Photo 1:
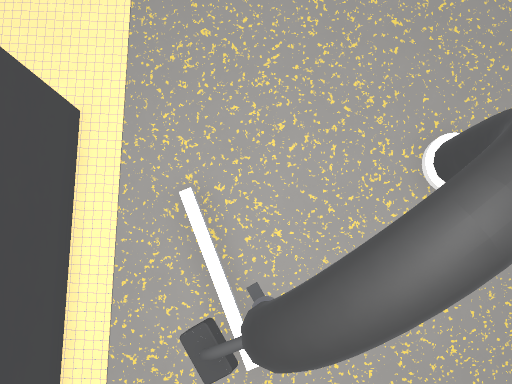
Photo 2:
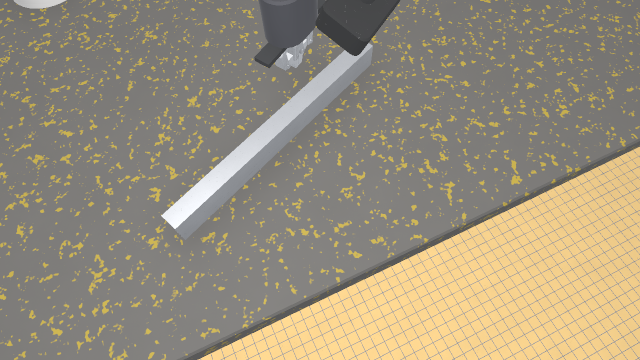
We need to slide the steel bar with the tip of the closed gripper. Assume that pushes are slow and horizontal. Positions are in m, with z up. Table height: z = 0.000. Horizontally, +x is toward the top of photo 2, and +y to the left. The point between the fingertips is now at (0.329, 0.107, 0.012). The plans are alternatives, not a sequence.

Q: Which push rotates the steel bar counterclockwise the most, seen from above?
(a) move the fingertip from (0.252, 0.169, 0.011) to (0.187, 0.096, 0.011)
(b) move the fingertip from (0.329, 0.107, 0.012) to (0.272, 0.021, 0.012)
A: (a)
